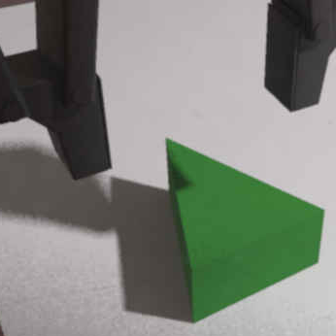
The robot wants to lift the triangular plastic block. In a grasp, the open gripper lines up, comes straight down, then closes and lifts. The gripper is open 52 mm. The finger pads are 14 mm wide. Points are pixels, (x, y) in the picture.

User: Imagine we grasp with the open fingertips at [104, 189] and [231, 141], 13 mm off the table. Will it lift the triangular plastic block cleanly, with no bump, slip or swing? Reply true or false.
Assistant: true
